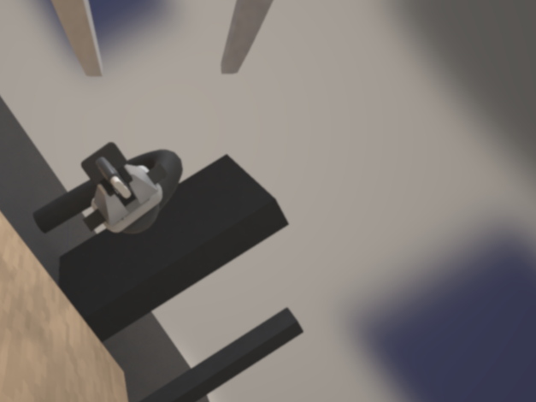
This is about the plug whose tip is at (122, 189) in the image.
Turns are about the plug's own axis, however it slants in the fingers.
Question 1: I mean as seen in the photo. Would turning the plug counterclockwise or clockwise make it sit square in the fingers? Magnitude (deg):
6.4 deg clockwise
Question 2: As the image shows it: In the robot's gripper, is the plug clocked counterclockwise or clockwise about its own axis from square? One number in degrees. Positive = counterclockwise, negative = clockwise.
6.4
